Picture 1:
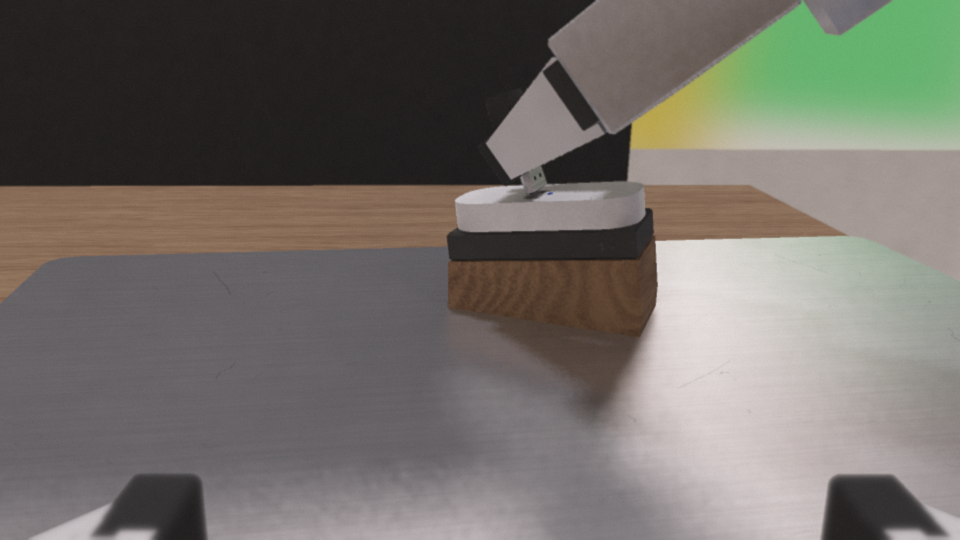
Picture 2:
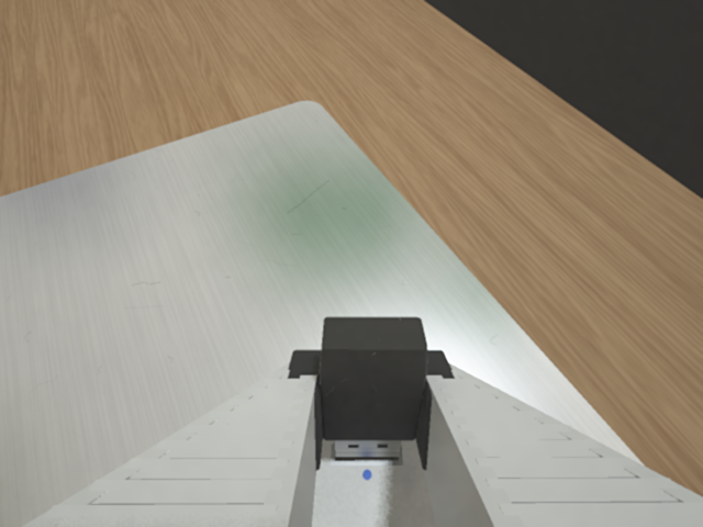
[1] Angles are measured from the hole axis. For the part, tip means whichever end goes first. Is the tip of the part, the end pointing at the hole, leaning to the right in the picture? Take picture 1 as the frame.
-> Yes

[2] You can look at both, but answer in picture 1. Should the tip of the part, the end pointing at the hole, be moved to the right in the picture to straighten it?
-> No

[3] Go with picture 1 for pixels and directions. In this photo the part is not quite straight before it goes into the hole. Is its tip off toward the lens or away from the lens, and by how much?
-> Toward the lens, 5°

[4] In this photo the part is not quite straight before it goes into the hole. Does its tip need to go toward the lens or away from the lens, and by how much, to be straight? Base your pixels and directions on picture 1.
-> Away from the lens, 5°
